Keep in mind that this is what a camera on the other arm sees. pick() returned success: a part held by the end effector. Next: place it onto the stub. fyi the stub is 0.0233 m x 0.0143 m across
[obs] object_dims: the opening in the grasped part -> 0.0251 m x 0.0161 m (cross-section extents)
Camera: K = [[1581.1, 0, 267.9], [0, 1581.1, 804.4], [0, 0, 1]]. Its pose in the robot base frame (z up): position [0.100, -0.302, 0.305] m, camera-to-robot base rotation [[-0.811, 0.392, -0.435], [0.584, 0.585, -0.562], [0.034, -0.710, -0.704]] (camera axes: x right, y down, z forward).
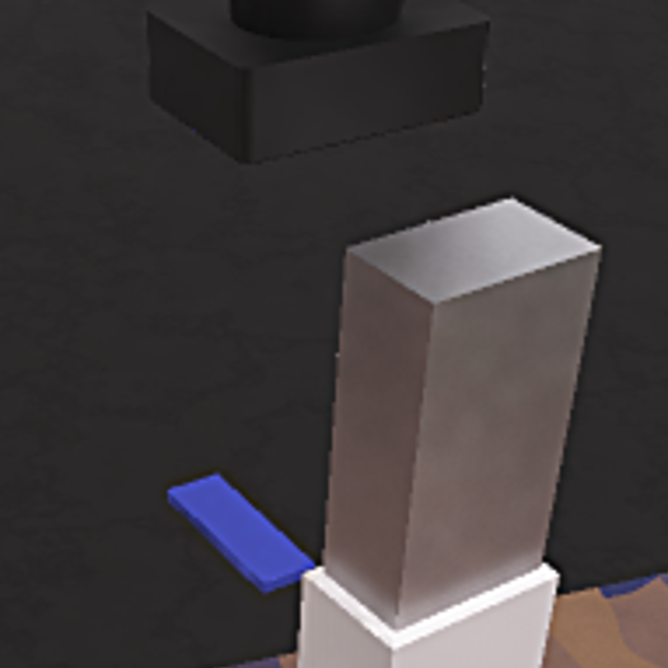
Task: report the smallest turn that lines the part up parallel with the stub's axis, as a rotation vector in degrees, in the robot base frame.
[-2, -1, 0]
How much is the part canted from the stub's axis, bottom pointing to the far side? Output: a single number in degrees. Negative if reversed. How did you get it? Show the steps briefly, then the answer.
If it were straight, the part would be seen about 69° from end-on
It's seen about 70° from end-on
Its rear end leans 70 - 69 = 1° to the far side, so its bottom points to the near side
Final answer: -1
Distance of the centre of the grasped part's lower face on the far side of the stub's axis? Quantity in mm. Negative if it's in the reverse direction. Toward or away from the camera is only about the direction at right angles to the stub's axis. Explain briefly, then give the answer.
Bottom at (314, 104), stub at (474, 248)
Gap along the axis ≈ 5.4 mm
Pushed straight on, it lands at (311, 153)
Its miss has a component of 82.7 px to the far side
Scale that way ≈ 3.89 px/mm
Offset = 82.7 / 3.89 = 21.3 mm
Final answer: 21.3
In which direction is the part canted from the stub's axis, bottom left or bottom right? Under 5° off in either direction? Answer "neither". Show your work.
Bottom at (314, 104)
10 mm back along its center line: (316, 10)
If it were straight, that would be at (319, 10)
The difference has a component of 2.6 px left
At about 9.21 px/mm, that's 2.6 / 9.21 = 0.3 mm
Its rear end leans asin(0.3 / 10) = 2° that way, so its bottom points right
Final answer: neither
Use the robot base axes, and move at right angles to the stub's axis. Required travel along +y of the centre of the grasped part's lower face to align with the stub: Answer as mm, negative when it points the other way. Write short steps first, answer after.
Move right ≈ 18.8 mm, along [-0.75, 0.66, 0.00]
Move to the far side ≈ -21.3 mm, along [-0.66, -0.75, 0.00]
y: 18.8 × 0.66 + -21.3 × -0.75 = 28.4 mm
Final answer: 28.4
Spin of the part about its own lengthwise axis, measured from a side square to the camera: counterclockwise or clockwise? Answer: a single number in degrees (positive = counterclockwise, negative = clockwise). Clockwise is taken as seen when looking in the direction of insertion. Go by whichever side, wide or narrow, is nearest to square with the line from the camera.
32
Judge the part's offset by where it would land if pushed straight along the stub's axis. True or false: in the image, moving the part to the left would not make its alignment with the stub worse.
False
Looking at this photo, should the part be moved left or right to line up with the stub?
It should be moved right.
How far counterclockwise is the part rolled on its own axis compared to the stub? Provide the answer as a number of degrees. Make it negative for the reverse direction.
-5
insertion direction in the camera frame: [-0.03, 0.71, 0.70]
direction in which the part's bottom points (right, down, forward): [-0.01, 0.72, 0.69]
